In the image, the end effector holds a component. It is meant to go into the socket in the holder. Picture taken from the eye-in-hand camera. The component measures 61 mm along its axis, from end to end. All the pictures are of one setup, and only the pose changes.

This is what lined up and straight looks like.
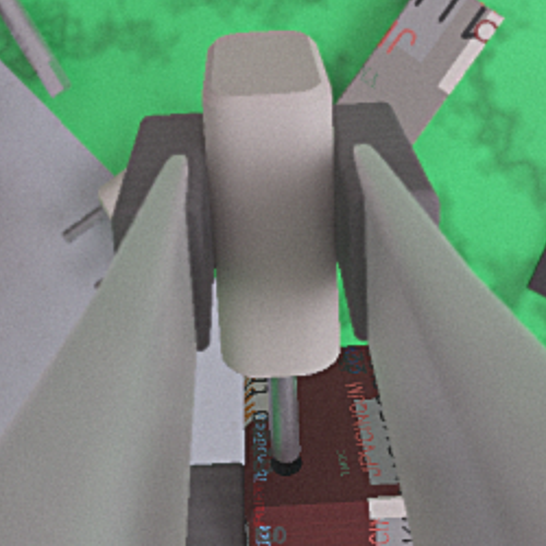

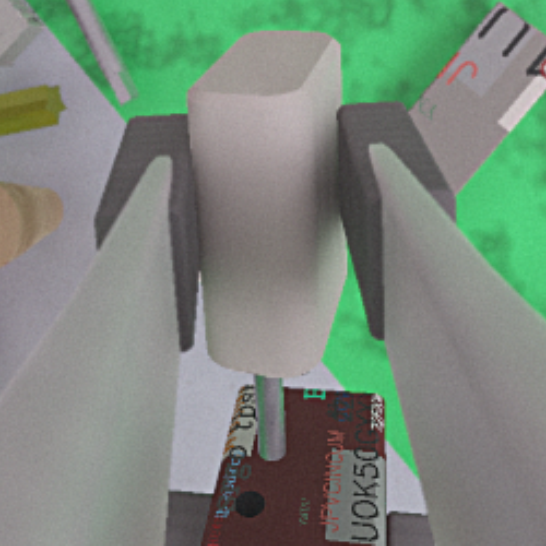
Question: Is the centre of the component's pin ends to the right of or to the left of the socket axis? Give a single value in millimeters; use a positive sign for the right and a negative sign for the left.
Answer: 5.2
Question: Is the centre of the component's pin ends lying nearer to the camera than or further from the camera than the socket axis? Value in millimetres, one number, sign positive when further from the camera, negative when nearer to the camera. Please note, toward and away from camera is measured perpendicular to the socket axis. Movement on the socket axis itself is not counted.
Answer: -0.8
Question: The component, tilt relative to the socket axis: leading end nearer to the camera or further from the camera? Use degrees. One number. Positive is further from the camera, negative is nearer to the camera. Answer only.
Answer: 0

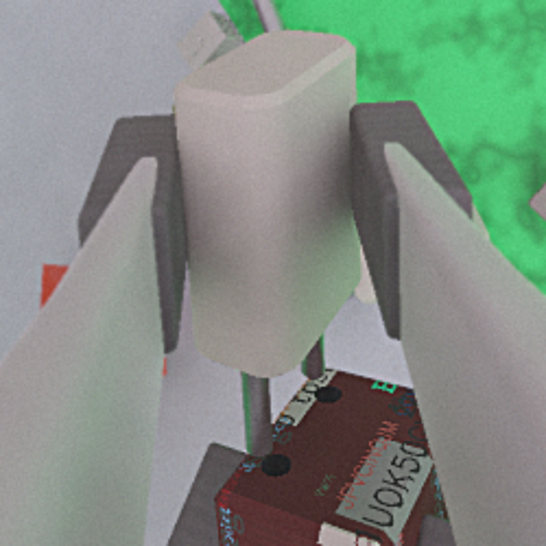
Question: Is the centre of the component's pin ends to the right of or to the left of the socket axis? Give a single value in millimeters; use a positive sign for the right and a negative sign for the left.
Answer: -2.3
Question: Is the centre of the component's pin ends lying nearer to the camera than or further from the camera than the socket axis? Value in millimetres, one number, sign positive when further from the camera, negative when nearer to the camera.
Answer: 0.4
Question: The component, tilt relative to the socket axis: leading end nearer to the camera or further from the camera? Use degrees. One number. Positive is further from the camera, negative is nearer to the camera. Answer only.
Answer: 6

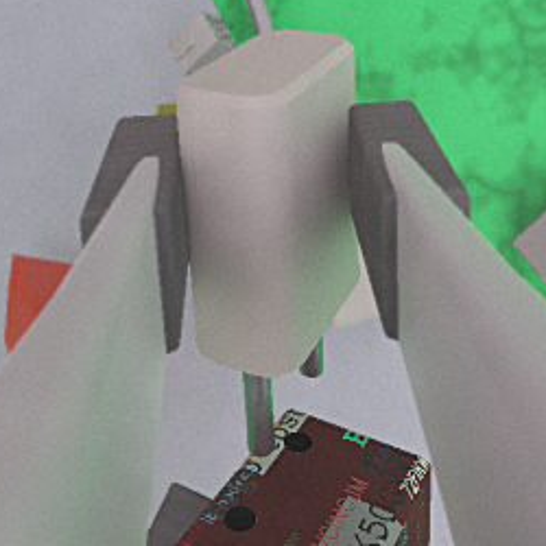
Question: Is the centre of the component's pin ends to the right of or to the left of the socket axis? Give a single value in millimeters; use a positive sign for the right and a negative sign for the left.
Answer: 2.9
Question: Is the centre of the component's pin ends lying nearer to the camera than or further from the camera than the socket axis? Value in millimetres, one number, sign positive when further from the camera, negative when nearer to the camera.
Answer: 5.5
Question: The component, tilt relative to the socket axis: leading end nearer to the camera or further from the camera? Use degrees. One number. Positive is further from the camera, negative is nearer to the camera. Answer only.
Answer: 5

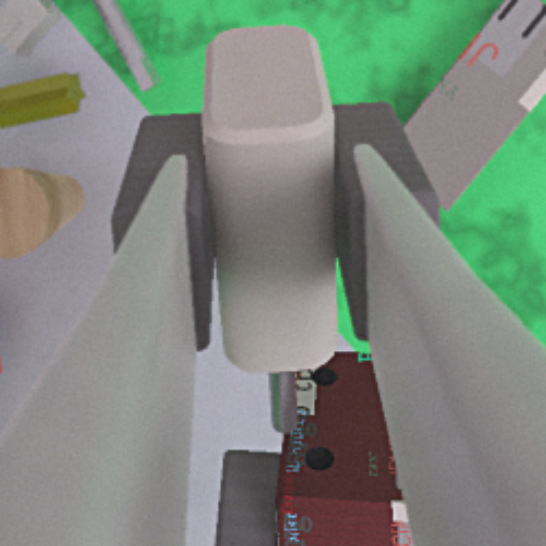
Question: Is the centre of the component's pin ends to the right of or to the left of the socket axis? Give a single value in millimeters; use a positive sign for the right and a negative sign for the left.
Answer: -6.8
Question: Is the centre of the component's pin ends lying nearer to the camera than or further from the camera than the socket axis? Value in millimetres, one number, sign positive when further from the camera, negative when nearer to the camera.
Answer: 1.5
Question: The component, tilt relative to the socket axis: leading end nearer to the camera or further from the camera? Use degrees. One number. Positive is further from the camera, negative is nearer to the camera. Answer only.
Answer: 10

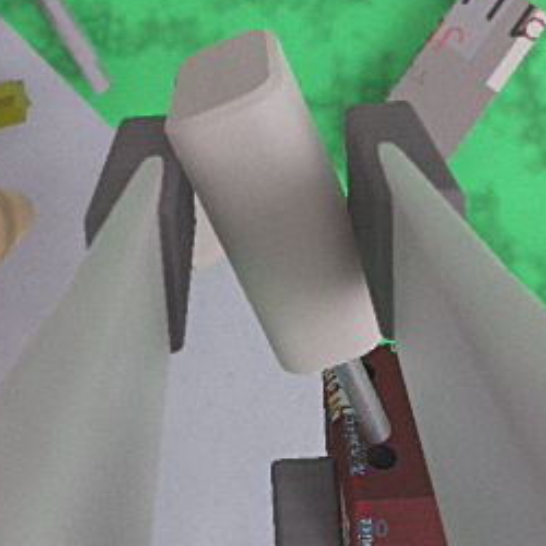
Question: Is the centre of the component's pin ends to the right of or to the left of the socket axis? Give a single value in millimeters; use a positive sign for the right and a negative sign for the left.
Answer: -0.2
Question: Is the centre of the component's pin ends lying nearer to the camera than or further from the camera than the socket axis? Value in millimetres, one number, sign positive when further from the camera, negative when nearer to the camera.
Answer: 0.0
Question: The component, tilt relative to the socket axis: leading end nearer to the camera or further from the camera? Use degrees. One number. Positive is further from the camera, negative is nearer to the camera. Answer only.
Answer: 3

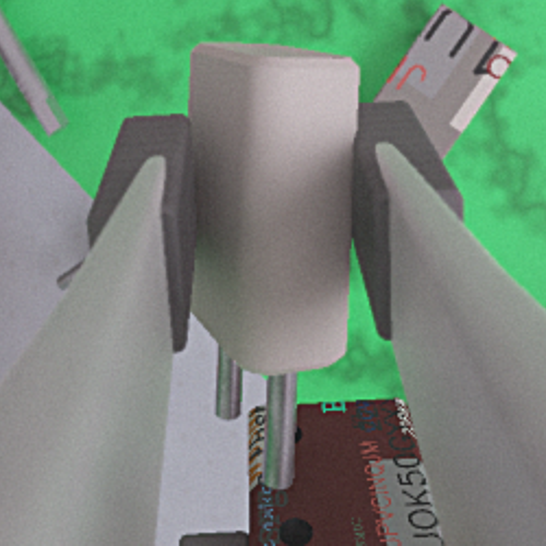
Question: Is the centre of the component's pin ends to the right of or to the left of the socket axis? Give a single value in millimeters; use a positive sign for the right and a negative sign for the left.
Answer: -5.9
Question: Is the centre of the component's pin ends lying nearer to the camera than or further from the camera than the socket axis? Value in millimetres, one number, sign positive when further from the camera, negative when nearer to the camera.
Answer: 2.0
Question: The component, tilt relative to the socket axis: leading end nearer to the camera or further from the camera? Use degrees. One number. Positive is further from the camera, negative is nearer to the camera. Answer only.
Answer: -10
